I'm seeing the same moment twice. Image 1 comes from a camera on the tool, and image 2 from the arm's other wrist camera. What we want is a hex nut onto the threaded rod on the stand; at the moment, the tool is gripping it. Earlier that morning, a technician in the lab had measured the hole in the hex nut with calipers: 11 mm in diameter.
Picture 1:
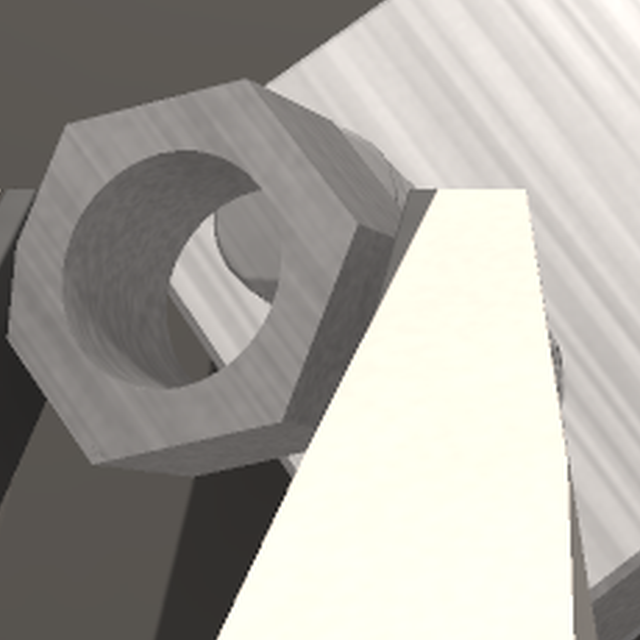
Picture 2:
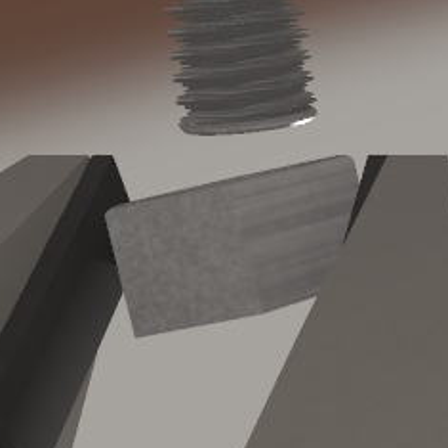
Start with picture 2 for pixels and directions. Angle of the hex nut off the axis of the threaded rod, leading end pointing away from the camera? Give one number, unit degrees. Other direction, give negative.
8

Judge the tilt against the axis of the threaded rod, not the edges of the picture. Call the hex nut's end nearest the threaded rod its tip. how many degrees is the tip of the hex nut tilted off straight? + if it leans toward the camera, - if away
-8°

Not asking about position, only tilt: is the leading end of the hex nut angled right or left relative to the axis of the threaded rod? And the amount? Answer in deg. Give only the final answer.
left, 6°

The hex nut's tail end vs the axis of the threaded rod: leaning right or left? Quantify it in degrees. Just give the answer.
right, 6°

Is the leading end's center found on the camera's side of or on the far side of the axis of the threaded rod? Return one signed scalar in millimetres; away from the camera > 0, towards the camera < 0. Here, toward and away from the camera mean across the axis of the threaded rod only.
-5.2

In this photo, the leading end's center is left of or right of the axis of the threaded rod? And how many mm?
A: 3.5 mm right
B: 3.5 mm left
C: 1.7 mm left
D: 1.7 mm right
C

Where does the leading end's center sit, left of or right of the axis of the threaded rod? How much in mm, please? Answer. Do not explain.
left, 1.7 mm

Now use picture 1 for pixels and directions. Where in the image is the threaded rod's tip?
[302, 209]

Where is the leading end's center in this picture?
[267, 297]

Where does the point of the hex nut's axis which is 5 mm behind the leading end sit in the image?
[212, 281]

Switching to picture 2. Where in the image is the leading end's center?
[231, 180]

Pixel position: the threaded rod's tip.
[250, 124]

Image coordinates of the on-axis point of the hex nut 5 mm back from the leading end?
[248, 250]

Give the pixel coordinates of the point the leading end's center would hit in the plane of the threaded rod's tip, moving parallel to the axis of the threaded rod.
[226, 137]

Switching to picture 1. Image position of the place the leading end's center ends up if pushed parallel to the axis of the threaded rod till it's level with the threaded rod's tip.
[289, 312]

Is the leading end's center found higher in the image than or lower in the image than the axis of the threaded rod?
lower

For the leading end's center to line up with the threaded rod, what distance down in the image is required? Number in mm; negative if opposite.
-5.5
